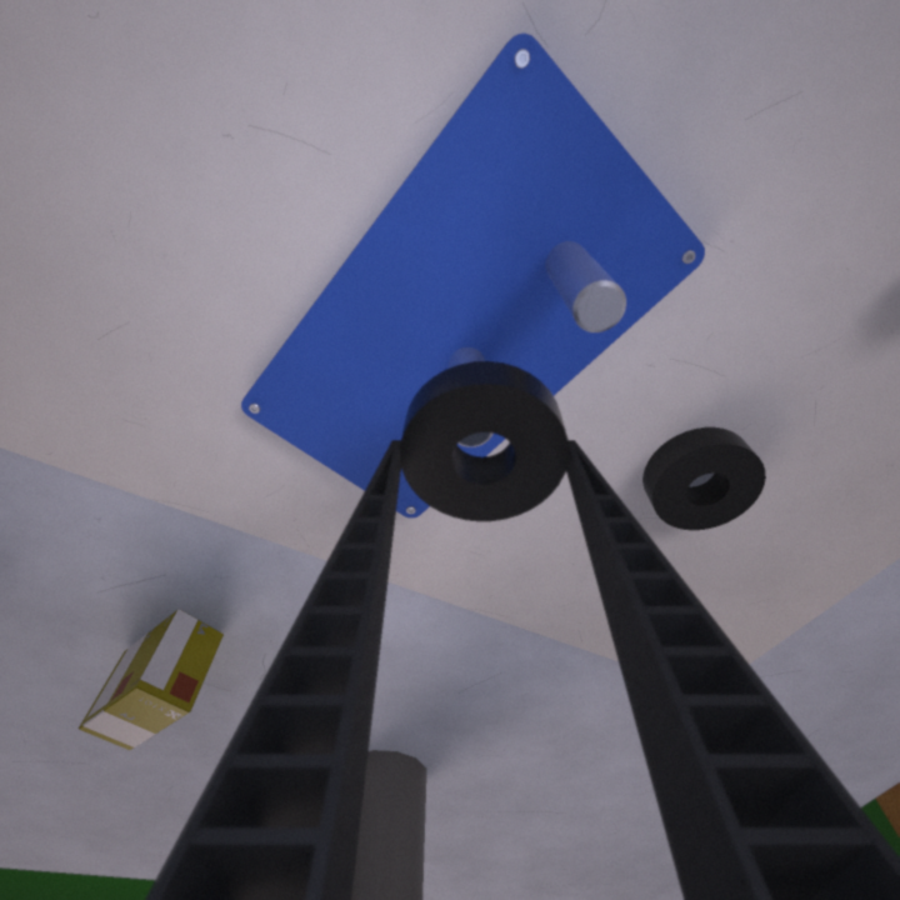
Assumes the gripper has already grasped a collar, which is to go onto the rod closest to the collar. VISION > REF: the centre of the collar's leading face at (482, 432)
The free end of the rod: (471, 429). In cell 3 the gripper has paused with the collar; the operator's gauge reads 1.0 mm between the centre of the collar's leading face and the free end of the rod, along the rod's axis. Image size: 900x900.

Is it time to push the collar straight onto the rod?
Not yet. Shift the collar 3 mm left. Then slide it straight on.
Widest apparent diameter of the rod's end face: 39 px
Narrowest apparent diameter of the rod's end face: 33 px
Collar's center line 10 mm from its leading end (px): (483, 452)
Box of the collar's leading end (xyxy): [404, 360, 561, 492]
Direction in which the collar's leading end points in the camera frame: [0.03, -0.57, 0.82]
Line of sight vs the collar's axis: 33 deg
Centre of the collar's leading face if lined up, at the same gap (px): (471, 431)
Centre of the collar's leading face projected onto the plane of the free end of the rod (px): (482, 430)
